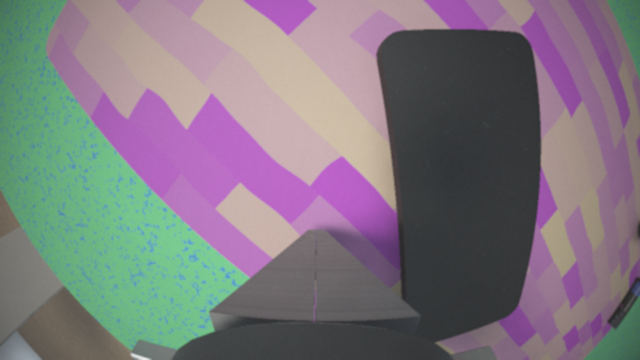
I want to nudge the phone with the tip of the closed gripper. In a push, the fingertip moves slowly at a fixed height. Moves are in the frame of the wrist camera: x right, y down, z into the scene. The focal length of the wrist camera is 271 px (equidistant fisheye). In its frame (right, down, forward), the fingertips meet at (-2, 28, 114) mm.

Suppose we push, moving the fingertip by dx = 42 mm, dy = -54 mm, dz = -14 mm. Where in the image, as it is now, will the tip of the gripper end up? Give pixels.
(422, 116)

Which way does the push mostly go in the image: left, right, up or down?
up

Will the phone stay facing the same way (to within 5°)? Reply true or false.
false

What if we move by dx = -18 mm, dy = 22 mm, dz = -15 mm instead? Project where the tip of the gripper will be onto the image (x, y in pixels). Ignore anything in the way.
(271, 305)

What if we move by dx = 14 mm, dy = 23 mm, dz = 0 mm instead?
(348, 293)

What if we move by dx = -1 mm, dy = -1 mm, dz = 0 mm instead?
(313, 243)

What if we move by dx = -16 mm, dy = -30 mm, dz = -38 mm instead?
(258, 173)
